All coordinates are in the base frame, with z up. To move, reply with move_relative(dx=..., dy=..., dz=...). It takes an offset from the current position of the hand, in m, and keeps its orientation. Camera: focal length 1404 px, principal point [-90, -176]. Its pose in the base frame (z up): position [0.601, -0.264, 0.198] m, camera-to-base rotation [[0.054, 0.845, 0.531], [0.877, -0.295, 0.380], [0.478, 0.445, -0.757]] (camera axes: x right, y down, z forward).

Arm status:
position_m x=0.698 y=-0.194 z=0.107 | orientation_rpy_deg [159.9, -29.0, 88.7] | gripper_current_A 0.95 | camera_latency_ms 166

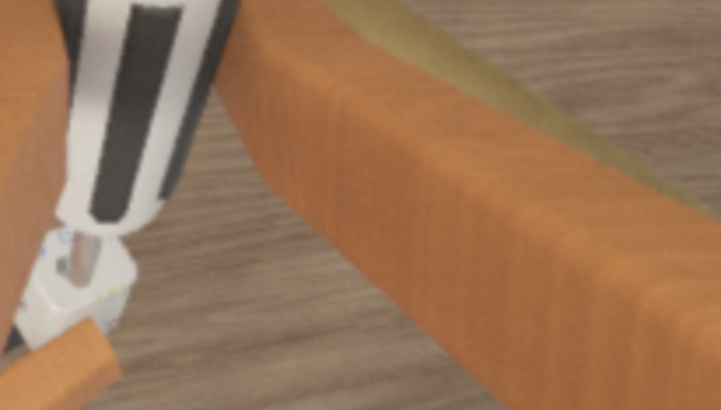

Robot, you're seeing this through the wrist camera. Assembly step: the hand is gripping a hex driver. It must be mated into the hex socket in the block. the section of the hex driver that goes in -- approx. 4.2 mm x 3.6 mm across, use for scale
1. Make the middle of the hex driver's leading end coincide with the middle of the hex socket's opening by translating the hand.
move_relative(dx=0.008, dy=0.003, dz=-0.008)
